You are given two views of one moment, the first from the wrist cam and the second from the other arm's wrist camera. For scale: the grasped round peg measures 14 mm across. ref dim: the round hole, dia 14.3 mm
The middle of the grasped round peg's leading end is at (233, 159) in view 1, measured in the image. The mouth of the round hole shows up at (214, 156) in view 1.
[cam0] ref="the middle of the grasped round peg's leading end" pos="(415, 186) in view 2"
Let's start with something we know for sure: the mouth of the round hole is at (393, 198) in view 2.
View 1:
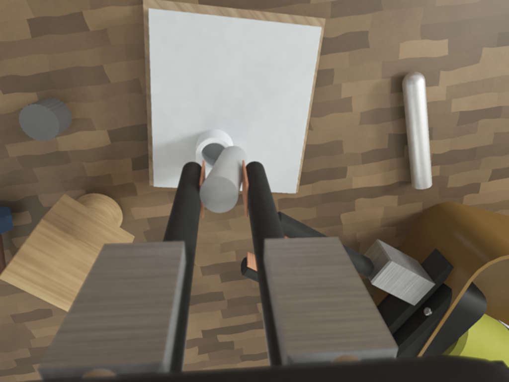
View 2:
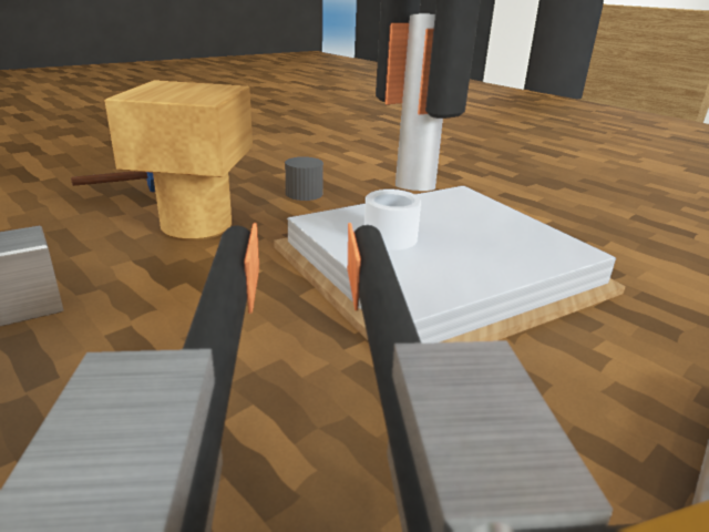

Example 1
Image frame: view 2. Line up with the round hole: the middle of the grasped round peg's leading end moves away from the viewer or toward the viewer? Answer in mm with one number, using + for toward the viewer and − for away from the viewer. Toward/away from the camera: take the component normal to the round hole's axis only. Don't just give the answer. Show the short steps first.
View 2: tip at (415, 186), round hole at (393, 198)
View 1: tip at (233, 159), round hole at (214, 156)
Let g be the gap along the axis, d the offset away from view 2's camera, and s the offset to the right in view 2
s ≈ 7.4 mm
In view 2 it looks 4.8 mm out along the axis: 0.94 g + 0.35 d - 0.01 s = 4.8
In view 1 it looks 9.7 mm across the axis (right is positive): -0.8 d + 0.6 s = 9.7
Solving: g = 7.6 mm, d = -6.6 mm
=> -6.6
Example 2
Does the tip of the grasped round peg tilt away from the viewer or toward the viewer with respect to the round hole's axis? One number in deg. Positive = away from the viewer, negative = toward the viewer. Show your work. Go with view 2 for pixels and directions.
If it were straight, the grasped round peg would be seen about 71° from end-on
It's seen about 81° from end-on
Its rear end leans 81 - 71 = 10° away from the viewer, so its tip points toward the viewer
=> -10
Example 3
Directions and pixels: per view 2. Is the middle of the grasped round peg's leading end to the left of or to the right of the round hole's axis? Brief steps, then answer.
Tip at (415, 186), round hole at (393, 198)
Gap along the axis ≈ 7.6 mm
Pushed straight in, it lands at (413, 207)
Its miss has a component of 20.4 px to the right
Scale that way ≈ 2.76 px/mm
Offset = 20.4 / 2.76 = 7.4 mm
=> right
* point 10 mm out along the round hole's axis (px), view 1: (214, 163)
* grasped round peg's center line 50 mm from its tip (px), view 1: (220, 190)
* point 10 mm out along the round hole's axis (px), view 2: (395, 172)
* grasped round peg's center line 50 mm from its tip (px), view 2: (430, 32)
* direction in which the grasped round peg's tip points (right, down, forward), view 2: [-0.06, 0.95, 0.31]
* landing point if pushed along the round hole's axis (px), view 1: (233, 154)
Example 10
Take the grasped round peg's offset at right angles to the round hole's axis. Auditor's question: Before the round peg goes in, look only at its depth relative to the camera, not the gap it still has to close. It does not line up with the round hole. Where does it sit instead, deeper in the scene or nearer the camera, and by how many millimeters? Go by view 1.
Nearer the camera, 1.2 mm
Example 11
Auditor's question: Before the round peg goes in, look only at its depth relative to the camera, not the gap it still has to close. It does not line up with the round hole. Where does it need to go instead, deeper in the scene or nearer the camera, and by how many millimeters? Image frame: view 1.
Deeper in the scene, 1.2 mm
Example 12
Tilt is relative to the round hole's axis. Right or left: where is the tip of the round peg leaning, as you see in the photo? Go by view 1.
right
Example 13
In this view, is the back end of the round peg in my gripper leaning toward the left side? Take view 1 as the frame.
Yes
